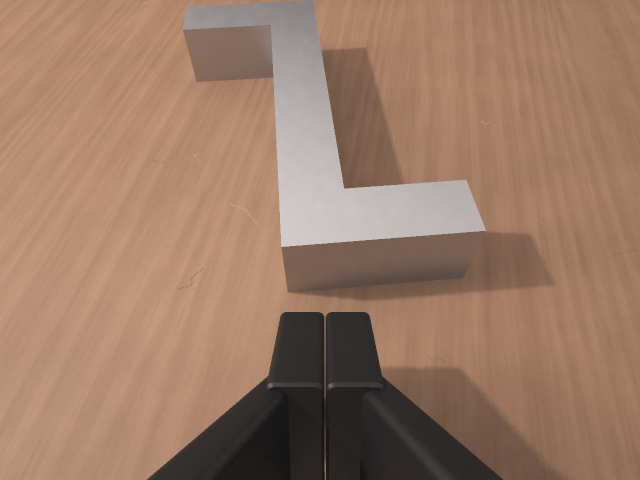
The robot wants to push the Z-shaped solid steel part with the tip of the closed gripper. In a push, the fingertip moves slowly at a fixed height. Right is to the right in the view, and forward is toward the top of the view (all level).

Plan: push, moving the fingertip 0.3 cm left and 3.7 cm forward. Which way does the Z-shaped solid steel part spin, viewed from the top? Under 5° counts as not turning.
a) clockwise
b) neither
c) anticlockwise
b

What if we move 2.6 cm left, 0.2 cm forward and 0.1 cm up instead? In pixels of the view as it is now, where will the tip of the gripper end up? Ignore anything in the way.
(207, 351)
